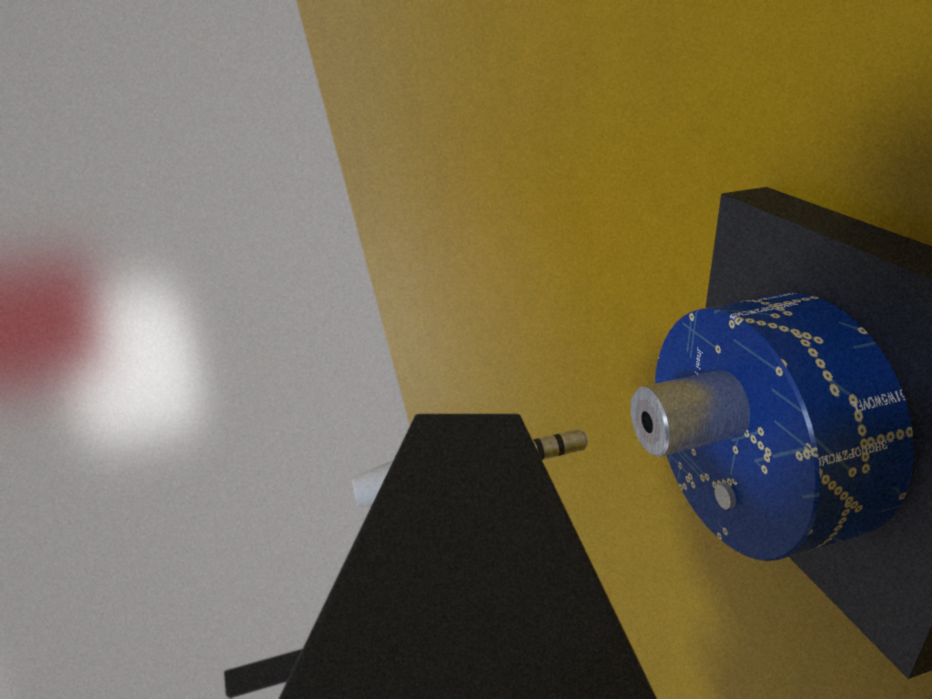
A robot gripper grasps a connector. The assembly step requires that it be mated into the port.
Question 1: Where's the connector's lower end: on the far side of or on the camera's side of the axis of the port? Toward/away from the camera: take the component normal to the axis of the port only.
far side
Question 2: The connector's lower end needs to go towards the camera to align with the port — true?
yes
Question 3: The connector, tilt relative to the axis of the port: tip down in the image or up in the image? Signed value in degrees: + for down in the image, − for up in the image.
0
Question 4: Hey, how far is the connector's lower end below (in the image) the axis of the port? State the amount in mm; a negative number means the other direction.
0.3
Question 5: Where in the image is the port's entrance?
[647, 422]
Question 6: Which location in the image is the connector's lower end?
[584, 438]
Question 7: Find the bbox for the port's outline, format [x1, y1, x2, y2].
[641, 410, 653, 433]
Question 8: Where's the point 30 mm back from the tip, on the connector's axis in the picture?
[404, 480]
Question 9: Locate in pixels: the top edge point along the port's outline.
[644, 411]
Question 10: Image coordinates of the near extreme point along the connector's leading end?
[586, 438]
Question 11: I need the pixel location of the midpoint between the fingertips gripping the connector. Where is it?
[467, 443]
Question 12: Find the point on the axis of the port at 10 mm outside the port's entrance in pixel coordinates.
[591, 435]
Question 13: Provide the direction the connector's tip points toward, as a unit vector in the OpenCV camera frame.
[0.96, -0.18, 0.23]
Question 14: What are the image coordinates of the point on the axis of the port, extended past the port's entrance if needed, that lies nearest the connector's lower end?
[590, 435]
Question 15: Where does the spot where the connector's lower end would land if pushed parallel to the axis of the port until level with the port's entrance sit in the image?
[639, 425]
